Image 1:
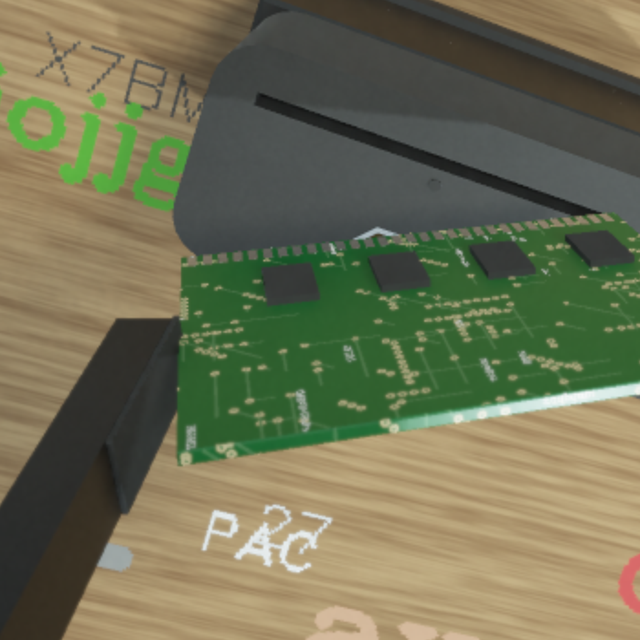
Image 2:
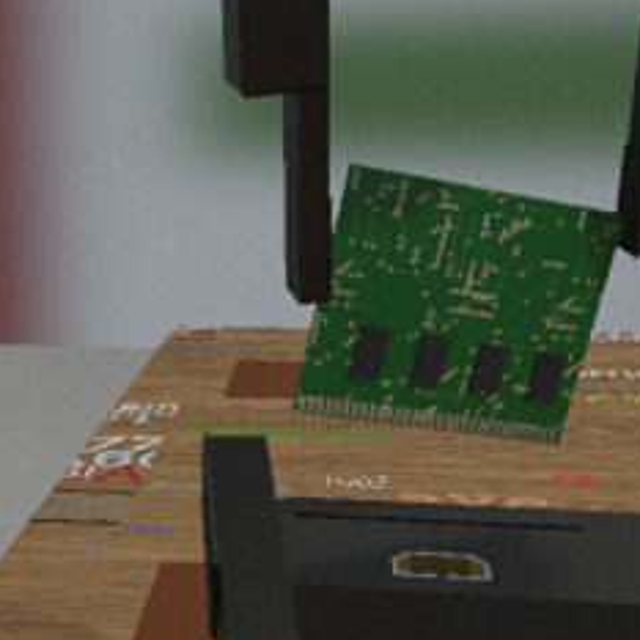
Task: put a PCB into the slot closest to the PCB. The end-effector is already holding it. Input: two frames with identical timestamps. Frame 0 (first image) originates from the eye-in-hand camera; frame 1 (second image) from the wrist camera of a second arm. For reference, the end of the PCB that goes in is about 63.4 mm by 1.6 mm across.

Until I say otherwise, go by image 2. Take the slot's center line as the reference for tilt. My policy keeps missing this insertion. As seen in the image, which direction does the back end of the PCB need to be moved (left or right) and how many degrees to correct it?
Left, 12 degrees
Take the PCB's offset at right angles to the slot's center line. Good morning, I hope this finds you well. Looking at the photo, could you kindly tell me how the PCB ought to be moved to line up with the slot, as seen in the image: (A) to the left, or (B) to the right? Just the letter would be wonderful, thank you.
B
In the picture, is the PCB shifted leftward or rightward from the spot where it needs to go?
It's shifted leftward.
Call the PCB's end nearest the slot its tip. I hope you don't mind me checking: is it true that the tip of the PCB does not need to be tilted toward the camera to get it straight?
Yes
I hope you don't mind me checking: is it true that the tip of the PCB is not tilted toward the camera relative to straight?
No
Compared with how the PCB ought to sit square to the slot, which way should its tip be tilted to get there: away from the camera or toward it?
Away from the camera
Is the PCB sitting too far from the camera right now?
No
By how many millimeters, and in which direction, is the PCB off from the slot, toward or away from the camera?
4.8 mm toward the camera
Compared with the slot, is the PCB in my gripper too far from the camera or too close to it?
It's too close to the camera.
